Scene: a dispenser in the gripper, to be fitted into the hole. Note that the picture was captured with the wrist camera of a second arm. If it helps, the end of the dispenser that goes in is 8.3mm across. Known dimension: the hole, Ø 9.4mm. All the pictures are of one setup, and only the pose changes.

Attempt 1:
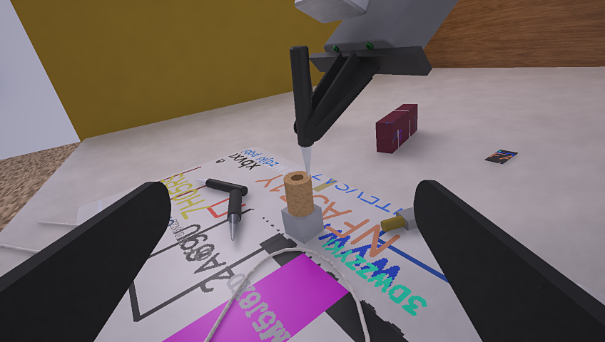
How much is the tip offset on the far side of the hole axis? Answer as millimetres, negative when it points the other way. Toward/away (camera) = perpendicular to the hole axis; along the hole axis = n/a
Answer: -4.2
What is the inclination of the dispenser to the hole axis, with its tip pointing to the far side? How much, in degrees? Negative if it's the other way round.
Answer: 3
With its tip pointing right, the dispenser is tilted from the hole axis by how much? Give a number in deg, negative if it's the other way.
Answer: -1
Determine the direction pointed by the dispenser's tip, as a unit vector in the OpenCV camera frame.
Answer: [0.07, 0.87, 0.49]

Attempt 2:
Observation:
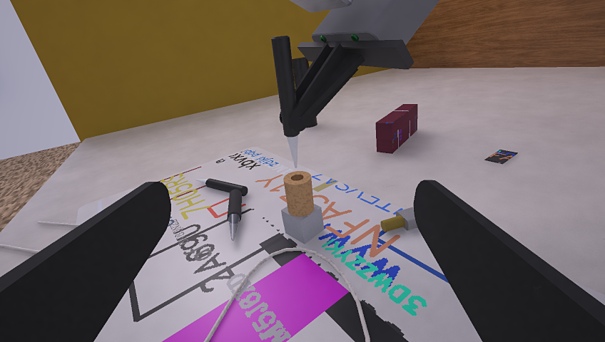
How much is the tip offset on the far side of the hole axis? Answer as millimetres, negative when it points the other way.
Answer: 0.0
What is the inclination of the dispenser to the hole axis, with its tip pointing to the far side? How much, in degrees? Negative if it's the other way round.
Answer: 0
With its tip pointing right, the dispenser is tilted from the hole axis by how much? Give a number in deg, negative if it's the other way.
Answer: 0
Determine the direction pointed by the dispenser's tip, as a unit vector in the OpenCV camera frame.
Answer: [0.09, 0.89, 0.45]

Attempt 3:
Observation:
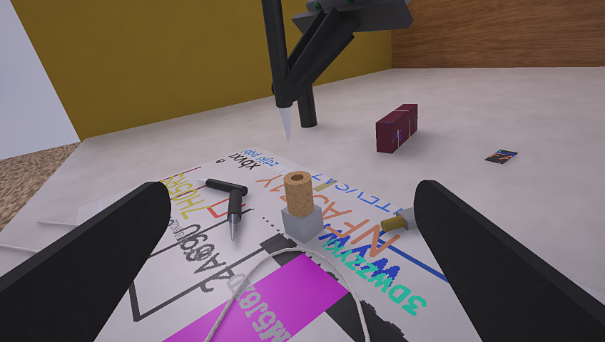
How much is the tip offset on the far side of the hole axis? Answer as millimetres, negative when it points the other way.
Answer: -1.1
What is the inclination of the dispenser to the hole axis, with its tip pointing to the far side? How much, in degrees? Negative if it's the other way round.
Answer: 0
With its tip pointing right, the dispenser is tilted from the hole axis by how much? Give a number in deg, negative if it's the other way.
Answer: 0
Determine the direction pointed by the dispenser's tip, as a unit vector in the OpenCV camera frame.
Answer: [0.09, 0.89, 0.45]

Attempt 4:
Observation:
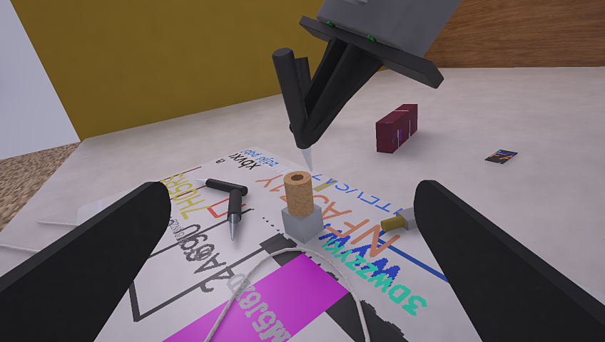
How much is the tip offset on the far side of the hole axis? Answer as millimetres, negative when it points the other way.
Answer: -5.1
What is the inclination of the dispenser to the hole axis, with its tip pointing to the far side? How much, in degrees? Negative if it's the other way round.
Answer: 19
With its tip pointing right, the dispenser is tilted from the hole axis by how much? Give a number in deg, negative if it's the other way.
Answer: 6
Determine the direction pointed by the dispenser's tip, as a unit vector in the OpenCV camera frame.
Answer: [0.18, 0.68, 0.71]

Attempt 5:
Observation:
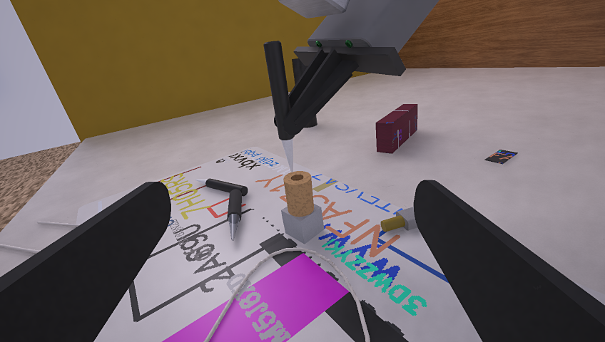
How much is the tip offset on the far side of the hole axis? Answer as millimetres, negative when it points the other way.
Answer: -1.6
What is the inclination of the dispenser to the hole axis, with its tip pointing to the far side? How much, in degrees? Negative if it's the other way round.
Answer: -5
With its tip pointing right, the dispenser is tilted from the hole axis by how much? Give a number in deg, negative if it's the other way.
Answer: 1
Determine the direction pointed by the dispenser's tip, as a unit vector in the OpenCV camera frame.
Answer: [0.12, 0.92, 0.37]
